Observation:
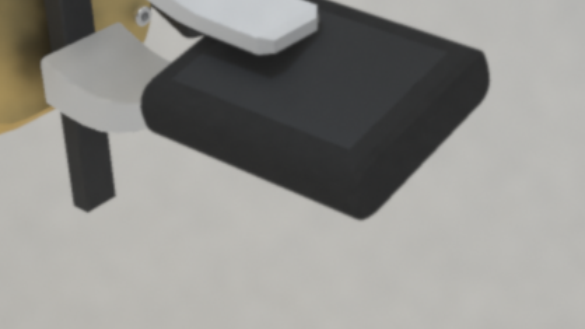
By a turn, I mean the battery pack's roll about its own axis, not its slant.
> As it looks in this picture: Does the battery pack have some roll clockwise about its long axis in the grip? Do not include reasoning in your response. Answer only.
no
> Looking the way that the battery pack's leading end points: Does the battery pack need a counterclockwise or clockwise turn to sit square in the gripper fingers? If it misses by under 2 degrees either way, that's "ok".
counterclockwise
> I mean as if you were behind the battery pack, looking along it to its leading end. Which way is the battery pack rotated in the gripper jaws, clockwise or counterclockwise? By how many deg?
clockwise, 13 degrees
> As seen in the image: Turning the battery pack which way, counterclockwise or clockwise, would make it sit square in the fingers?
clockwise
